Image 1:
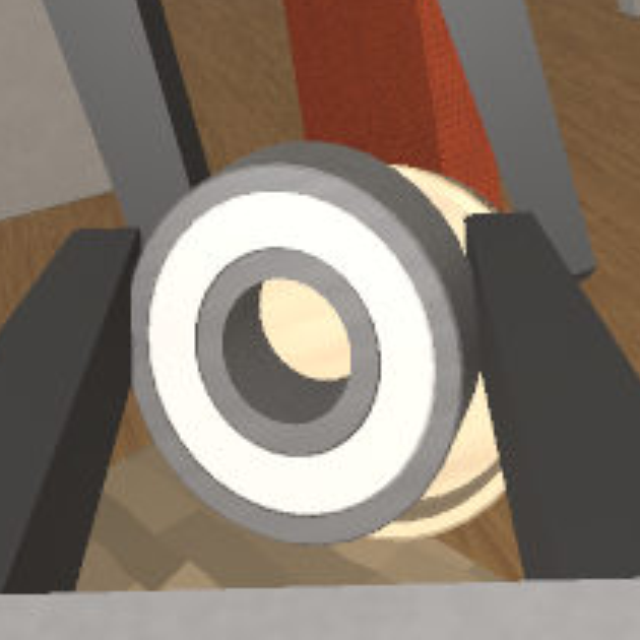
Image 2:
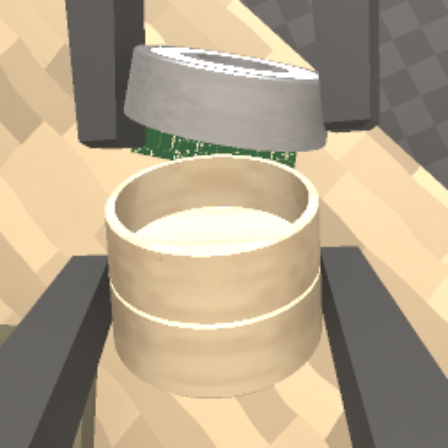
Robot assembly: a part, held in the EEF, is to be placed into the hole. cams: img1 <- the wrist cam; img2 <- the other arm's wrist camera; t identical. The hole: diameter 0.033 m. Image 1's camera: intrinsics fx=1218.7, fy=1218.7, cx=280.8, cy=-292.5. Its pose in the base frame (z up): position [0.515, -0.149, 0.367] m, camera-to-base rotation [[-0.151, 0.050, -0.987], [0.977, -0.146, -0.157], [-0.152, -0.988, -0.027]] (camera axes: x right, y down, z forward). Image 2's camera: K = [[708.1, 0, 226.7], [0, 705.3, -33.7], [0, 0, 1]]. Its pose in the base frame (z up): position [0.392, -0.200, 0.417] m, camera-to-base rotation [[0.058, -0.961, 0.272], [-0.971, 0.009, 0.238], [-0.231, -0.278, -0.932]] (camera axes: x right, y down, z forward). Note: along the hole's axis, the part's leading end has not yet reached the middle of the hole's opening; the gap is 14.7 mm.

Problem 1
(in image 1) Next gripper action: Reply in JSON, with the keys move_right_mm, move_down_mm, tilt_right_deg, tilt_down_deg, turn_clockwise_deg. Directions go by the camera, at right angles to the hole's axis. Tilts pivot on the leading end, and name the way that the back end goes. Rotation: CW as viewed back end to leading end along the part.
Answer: {"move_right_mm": 4.3, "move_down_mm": 4.0, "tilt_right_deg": 8, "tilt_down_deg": -13, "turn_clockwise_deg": 0}
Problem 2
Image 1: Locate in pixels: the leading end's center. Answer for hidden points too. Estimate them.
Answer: [318, 312]
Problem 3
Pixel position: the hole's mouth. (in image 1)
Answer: [381, 342]
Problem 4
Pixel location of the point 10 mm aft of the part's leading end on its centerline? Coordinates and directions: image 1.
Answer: [286, 350]
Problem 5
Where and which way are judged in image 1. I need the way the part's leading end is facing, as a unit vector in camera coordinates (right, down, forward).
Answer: [0.33, 0.12, 0.94]
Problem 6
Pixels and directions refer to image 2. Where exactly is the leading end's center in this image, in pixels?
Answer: [224, 124]
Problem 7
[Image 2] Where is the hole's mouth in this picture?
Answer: [212, 196]
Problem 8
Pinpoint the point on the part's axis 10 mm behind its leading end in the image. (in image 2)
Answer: [234, 62]
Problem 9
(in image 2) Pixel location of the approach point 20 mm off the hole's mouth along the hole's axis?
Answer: [206, 83]
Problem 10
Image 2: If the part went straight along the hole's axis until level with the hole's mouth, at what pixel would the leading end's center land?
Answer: [228, 210]
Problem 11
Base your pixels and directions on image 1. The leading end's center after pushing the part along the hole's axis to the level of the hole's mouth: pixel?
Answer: [341, 301]
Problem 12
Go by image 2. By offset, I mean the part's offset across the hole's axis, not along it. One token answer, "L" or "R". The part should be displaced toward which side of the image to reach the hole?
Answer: L
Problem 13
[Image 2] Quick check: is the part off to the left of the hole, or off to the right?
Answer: It's off to the right.
